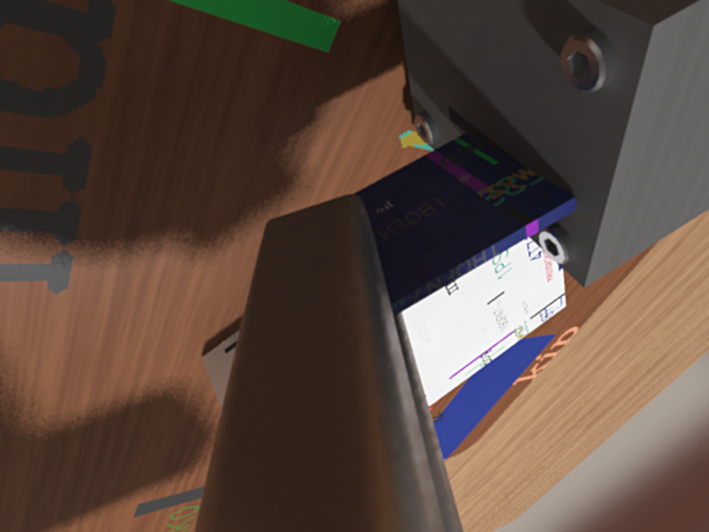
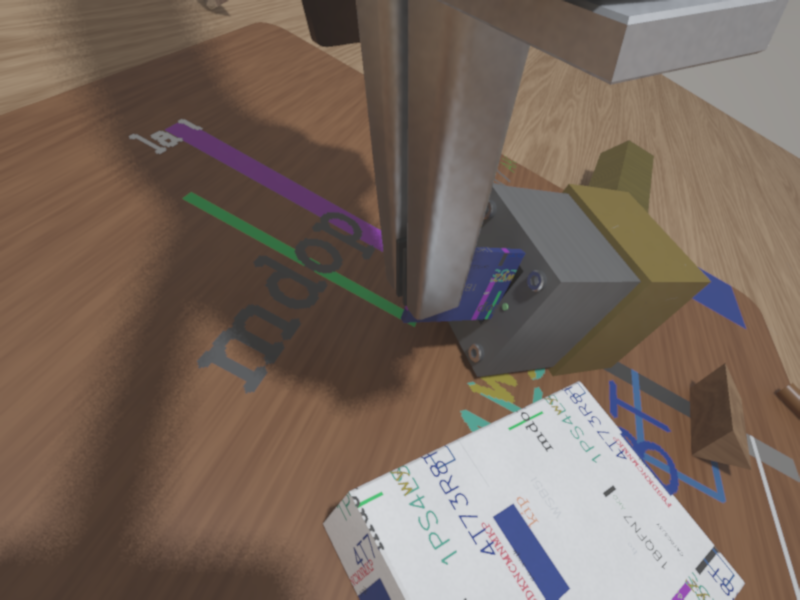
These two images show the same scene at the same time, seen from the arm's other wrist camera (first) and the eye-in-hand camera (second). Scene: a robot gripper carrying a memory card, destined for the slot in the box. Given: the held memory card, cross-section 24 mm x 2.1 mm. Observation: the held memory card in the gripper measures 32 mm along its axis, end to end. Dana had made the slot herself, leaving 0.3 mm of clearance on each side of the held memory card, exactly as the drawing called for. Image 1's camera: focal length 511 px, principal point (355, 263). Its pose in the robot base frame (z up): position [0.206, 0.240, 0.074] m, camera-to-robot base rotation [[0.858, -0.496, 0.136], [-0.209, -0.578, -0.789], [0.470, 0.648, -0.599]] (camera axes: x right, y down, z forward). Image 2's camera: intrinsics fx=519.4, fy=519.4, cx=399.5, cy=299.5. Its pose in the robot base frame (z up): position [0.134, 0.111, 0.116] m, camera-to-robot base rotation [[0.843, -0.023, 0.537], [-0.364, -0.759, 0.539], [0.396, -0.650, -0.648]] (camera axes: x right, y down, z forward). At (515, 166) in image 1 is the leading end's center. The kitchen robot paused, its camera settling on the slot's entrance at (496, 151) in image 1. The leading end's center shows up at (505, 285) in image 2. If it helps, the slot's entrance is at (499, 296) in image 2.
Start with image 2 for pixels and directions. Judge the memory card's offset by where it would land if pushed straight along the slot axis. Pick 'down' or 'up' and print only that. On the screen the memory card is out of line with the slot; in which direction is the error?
up
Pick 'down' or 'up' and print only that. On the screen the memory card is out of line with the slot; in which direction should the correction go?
down
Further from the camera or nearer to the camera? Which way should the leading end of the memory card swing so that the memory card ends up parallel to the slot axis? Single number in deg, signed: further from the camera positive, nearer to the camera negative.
1
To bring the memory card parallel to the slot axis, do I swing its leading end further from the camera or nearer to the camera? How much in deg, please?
1 degree further
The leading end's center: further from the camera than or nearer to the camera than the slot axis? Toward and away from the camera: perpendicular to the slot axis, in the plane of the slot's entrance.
Nearer
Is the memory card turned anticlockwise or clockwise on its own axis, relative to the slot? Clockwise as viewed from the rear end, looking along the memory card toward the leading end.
Anticlockwise
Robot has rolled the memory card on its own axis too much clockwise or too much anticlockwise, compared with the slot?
anticlockwise
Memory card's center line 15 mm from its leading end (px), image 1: (427, 215)
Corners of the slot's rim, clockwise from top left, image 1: (448, 105), (555, 191), (553, 205), (449, 119)
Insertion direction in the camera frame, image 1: [0.86, -0.50, 0.14]
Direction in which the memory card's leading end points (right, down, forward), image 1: [0.86, -0.49, 0.14]
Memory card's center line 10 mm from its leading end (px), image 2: (480, 285)
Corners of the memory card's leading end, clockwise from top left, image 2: (521, 249), (526, 253), (491, 318), (487, 314)
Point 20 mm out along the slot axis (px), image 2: (446, 297)
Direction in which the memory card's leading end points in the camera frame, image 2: [0.85, -0.02, 0.53]
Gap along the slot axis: 0.2 mm
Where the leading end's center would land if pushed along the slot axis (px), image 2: (506, 285)
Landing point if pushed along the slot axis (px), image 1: (516, 165)
